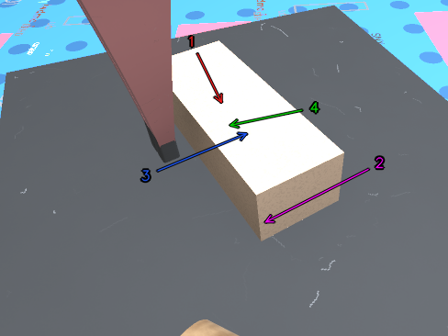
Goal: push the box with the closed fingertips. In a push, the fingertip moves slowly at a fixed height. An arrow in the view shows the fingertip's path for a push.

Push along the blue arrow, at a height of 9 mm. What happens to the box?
It slides along with almost no turn.
